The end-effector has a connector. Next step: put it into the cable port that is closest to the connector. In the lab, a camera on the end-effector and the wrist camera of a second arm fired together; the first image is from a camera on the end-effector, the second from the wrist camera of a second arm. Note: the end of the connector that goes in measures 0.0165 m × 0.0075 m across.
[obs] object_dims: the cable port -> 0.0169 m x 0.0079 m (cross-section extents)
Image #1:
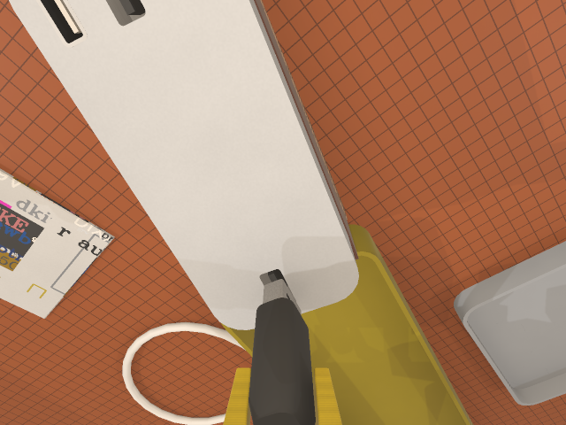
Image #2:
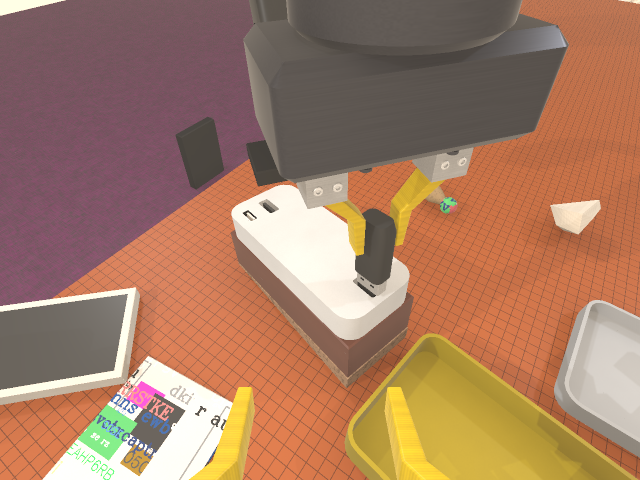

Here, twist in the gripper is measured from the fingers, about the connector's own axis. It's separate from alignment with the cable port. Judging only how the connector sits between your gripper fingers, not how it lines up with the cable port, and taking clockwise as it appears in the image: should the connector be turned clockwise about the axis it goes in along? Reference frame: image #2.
Yes
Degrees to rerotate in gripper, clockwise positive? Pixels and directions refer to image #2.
+25°
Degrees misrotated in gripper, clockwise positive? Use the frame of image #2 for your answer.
-25°
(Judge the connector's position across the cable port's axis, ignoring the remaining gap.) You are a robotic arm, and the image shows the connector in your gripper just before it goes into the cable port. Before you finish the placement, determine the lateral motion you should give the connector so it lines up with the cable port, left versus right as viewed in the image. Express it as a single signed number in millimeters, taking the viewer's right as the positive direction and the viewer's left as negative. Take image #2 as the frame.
-2.3 mm
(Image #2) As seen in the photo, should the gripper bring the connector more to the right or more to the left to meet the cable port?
It should bring it more to the left.
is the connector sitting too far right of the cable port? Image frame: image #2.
yes
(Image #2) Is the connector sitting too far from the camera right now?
No
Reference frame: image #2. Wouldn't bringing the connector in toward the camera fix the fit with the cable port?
No
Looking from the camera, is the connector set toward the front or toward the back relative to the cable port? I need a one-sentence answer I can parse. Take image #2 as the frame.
It is set toward the front.
